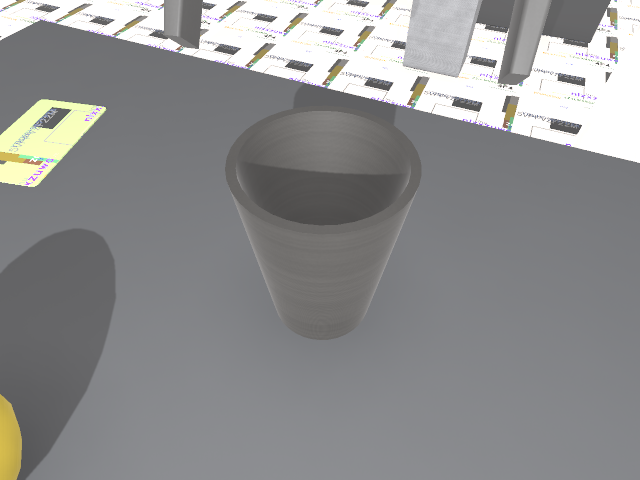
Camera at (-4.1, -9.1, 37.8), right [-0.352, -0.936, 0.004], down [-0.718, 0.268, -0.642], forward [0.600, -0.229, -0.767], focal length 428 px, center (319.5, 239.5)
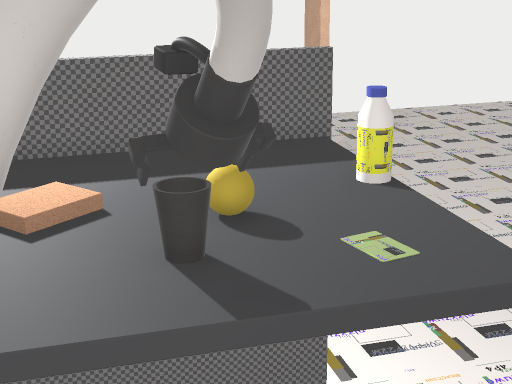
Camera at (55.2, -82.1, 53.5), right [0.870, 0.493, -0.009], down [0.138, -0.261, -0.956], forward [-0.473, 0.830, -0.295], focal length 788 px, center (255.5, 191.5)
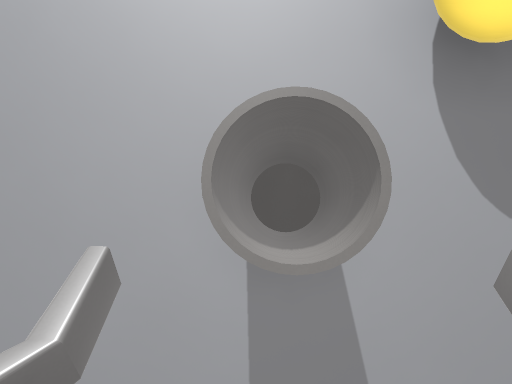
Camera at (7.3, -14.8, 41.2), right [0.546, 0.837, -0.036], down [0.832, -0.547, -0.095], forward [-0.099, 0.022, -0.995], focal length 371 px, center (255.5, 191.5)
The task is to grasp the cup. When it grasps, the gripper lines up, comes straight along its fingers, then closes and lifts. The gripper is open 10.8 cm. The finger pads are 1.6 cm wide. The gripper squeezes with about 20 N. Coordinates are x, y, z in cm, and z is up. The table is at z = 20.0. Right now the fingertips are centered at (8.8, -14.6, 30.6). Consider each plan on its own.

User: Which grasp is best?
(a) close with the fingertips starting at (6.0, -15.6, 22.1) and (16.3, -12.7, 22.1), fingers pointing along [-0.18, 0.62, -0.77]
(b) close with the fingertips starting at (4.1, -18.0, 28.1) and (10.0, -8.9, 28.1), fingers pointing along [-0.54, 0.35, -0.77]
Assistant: (b)

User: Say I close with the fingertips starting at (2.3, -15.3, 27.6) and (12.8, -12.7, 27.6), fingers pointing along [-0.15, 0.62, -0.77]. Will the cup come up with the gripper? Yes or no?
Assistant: Yes

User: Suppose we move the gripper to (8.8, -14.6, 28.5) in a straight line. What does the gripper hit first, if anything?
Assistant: Nothing

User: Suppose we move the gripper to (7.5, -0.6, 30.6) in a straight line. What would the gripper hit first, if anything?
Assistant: Nothing

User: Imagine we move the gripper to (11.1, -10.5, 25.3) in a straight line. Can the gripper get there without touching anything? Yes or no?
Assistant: No
